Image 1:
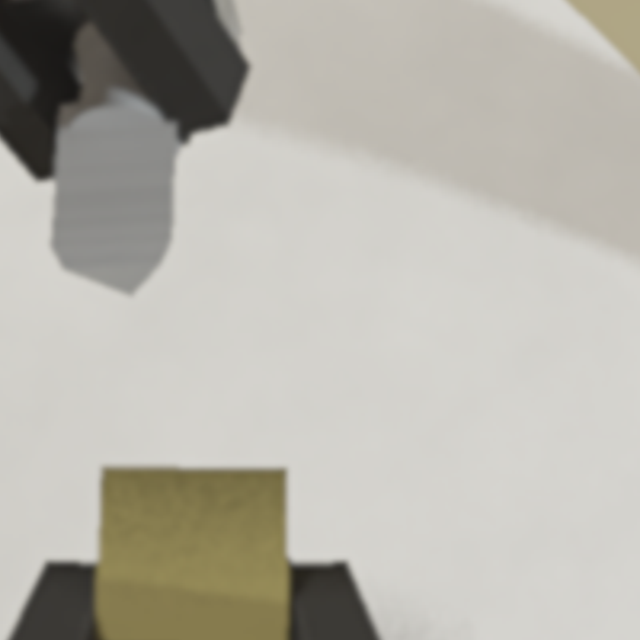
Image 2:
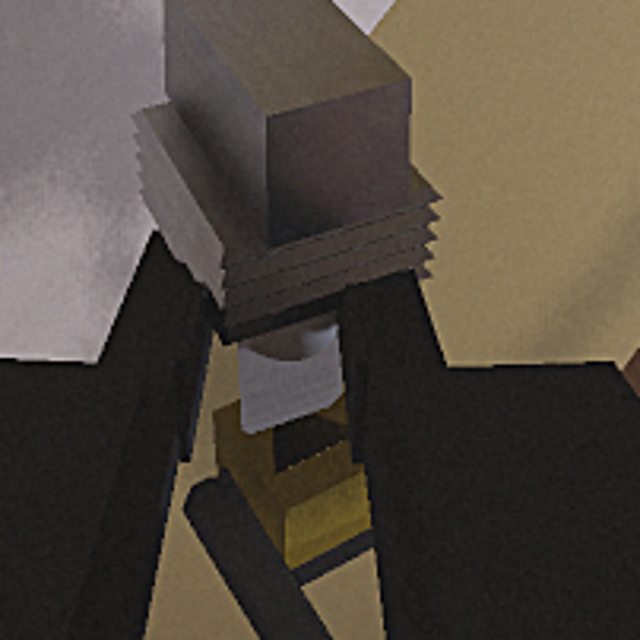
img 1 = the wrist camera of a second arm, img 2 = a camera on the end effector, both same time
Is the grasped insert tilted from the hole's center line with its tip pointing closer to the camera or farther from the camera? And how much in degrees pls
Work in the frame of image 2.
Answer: 0°
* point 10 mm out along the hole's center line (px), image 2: [303, 388]
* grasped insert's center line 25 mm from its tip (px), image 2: [278, 248]
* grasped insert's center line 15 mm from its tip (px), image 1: [124, 147]
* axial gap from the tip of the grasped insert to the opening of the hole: 19.9 mm
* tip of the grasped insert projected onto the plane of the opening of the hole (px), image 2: [279, 494]
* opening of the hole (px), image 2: [302, 433]
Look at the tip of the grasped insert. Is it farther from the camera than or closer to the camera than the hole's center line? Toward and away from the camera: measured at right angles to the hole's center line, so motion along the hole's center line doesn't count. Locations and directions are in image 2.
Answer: closer
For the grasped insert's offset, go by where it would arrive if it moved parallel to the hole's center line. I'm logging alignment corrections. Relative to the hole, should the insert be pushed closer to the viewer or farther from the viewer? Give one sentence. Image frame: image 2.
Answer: It should be pushed farther from the viewer.
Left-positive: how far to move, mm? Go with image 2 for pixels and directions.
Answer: -3.0 mm
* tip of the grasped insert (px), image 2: [279, 402]
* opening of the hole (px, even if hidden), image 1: [198, 483]
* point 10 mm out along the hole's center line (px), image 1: [200, 389]
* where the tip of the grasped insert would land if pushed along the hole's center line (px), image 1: [110, 470]
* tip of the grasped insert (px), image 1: [118, 277]
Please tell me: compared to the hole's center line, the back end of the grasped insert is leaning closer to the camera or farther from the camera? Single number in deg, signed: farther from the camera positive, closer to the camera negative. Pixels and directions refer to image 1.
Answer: 0
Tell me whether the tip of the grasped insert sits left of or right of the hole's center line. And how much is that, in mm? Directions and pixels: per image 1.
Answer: 8.8 mm left
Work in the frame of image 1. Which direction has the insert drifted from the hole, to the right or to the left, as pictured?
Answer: It has drifted to the left.
